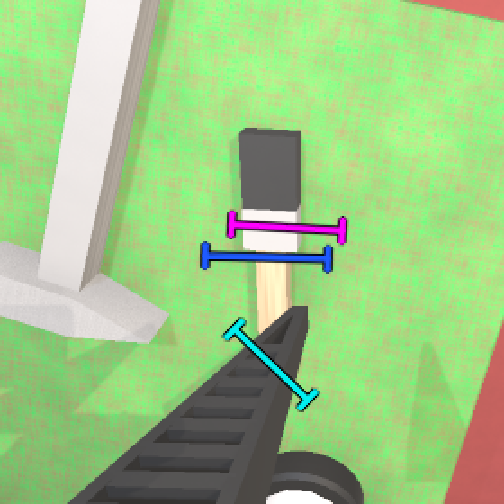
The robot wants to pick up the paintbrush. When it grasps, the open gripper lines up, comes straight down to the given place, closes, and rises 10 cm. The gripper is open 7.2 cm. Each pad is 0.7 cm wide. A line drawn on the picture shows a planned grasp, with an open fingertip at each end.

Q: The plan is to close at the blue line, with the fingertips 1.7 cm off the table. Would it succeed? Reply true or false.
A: false
